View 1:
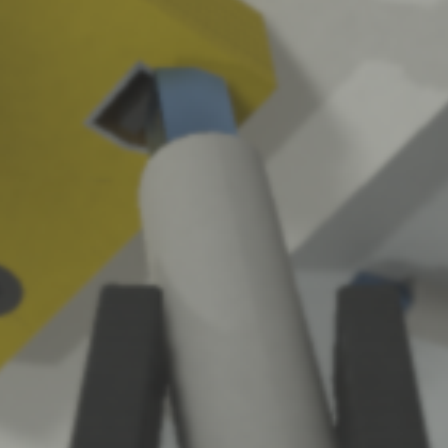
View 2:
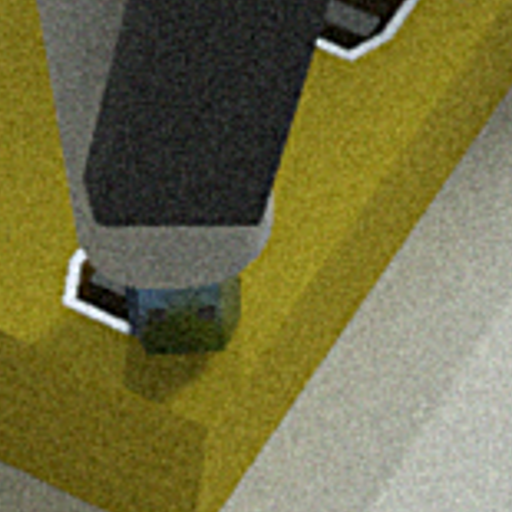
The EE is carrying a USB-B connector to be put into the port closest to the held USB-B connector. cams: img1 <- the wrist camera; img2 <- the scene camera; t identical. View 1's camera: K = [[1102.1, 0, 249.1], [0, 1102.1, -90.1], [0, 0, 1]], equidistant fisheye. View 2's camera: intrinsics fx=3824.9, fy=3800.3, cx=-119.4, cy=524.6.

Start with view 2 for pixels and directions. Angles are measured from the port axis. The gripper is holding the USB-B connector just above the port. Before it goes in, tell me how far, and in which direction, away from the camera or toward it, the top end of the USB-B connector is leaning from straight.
8 degrees, toward the camera
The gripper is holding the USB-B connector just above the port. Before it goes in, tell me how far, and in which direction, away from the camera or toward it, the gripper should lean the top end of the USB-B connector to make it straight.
8 degrees, away from the camera
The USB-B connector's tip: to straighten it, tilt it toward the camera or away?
Toward, by 8°.
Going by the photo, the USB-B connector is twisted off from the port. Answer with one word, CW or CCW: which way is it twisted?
CCW
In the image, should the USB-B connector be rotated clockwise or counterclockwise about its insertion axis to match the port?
clockwise
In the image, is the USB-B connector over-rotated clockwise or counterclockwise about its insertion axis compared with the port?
counterclockwise
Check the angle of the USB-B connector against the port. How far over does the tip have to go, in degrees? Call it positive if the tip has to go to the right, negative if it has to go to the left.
-7°
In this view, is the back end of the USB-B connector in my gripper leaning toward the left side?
Yes
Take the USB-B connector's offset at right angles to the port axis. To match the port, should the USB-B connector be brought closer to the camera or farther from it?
Farther
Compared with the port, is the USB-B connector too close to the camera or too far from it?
Too close
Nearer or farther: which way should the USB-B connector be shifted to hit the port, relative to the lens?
Farther
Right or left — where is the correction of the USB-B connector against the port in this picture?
Left
